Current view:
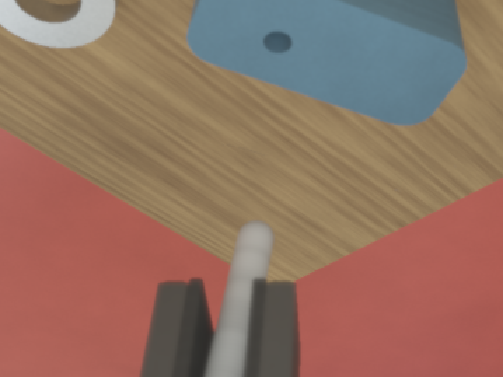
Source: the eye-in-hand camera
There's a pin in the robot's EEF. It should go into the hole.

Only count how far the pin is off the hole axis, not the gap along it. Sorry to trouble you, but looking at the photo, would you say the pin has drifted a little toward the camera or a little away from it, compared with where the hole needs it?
toward
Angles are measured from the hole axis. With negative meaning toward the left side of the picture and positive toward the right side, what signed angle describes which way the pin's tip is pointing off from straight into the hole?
+6°
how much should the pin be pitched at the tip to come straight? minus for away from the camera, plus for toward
-4°
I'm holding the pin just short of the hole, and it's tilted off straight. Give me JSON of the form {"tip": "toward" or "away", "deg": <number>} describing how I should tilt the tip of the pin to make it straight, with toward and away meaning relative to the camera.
{"tip": "away", "deg": 4}
